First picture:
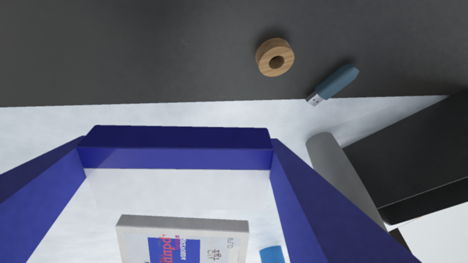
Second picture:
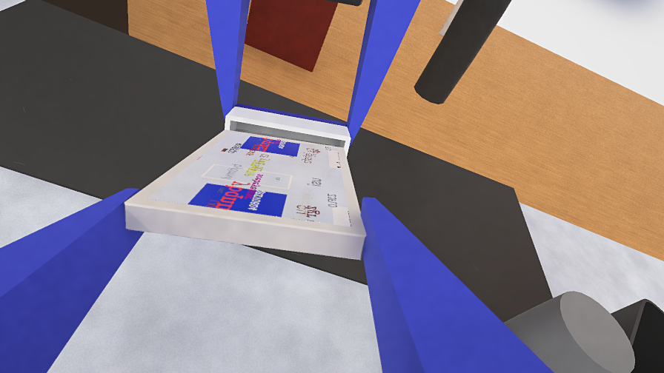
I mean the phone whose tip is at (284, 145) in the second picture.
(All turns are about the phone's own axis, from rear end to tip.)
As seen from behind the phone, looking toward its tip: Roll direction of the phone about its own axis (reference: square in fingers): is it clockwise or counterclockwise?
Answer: clockwise
